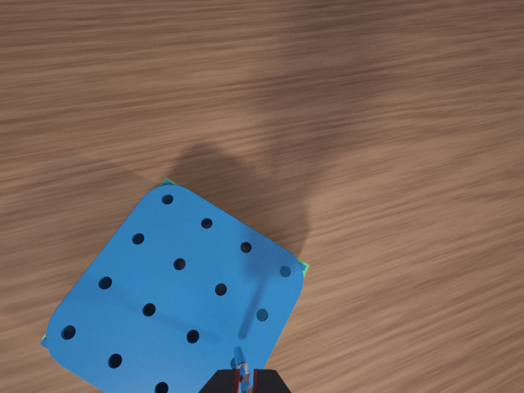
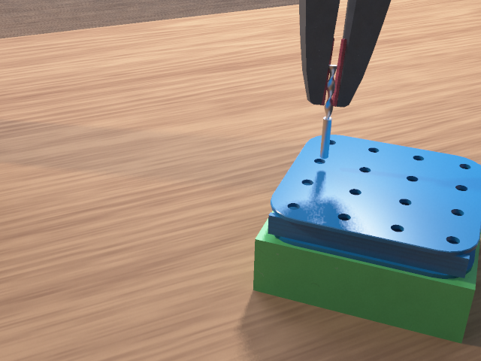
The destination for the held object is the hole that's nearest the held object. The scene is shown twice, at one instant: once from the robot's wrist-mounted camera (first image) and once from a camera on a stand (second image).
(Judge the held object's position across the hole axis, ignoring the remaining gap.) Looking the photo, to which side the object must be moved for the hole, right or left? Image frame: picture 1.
Left

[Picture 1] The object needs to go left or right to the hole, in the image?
Left

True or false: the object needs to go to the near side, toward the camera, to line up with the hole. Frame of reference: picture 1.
False
